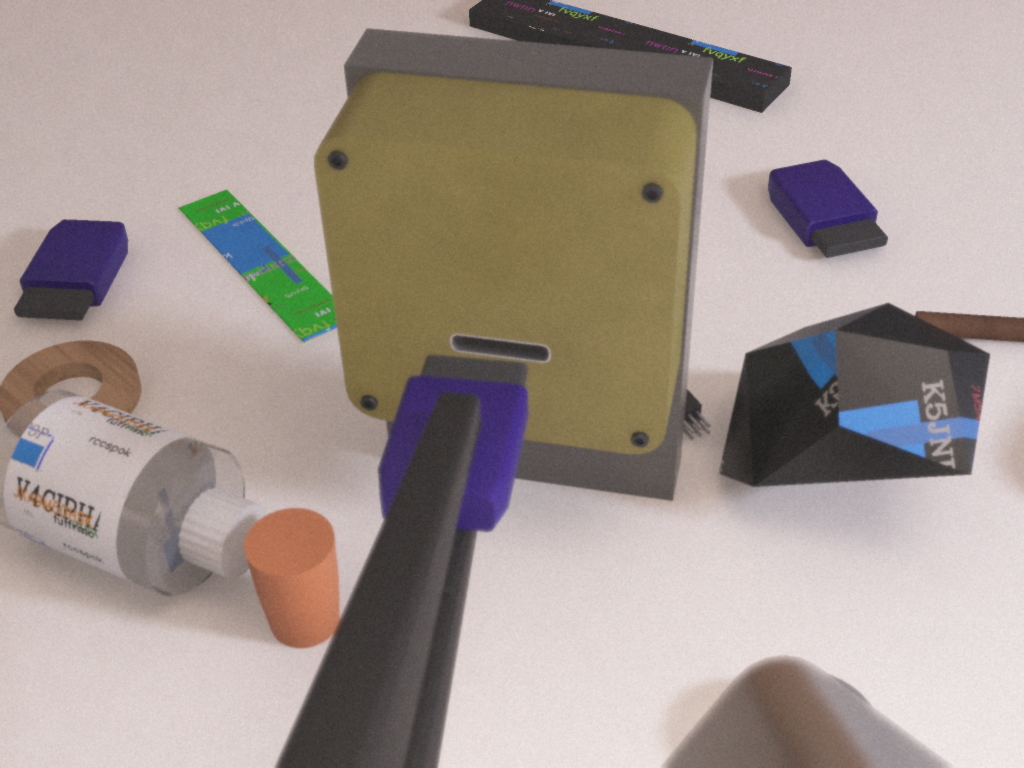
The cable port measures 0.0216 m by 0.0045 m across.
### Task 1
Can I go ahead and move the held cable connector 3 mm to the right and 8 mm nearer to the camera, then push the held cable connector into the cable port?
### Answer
No. That move goes the wrong way. Tilt the held cable connector's back end 3° to the left and 3° further from the camera, pivoting on its tip. Shift the held cable connector 3 mm to the right and 8 mm further from the camera. Then push it straight in.

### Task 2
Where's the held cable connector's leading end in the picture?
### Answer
x=476, y=365

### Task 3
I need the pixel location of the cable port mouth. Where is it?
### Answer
x=500, y=348

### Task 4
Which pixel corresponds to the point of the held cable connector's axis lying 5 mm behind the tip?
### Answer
x=472, y=380

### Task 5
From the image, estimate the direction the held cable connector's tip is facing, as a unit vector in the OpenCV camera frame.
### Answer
[0.15, -0.64, 0.75]

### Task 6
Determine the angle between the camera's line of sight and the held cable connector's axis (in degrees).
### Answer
41°

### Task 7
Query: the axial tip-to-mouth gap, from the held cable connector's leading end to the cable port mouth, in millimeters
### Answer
16 mm

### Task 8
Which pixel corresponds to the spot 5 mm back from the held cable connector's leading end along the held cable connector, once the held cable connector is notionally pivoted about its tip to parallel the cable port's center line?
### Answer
x=471, y=381

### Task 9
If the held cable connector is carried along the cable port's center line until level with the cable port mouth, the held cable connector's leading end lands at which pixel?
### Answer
x=494, y=317
